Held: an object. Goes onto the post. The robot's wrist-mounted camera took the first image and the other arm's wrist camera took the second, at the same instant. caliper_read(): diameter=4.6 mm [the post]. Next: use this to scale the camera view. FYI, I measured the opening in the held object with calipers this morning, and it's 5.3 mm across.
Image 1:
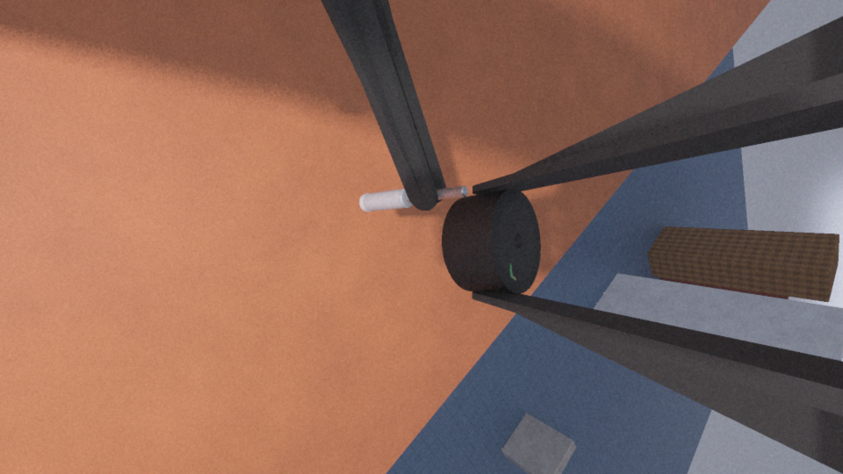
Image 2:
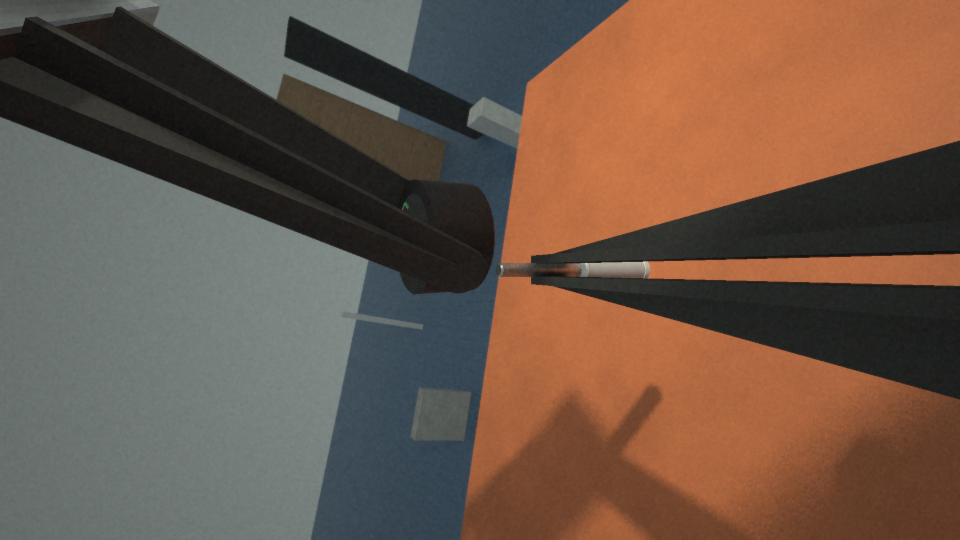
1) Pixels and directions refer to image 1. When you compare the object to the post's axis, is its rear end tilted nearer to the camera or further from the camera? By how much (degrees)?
further, 0.3°
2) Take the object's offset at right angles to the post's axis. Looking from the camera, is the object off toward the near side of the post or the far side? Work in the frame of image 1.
Near side
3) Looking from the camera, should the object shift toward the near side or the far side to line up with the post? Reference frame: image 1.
Far side
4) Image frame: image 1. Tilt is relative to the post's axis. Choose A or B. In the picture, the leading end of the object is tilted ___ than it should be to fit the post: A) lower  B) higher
A
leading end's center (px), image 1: (470, 243)
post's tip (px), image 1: (465, 191)
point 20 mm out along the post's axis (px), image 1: (510, 185)
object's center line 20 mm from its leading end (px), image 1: (516, 240)
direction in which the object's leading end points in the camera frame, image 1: [-0.74, 0.07, 0.67]
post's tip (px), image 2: (498, 270)
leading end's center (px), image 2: (468, 238)
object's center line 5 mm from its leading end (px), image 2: (455, 237)
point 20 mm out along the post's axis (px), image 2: (439, 270)
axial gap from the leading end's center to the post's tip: 2.1 mm
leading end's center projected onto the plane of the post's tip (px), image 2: (473, 238)
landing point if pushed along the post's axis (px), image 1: (465, 243)
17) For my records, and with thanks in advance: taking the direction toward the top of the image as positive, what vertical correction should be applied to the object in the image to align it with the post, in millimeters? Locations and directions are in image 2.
-10.5 mm
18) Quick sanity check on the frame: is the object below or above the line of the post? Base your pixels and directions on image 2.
Above
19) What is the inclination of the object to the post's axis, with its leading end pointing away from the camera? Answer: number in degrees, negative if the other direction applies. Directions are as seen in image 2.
2.9
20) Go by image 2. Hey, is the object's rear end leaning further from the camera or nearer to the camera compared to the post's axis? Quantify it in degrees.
nearer, 2.9°
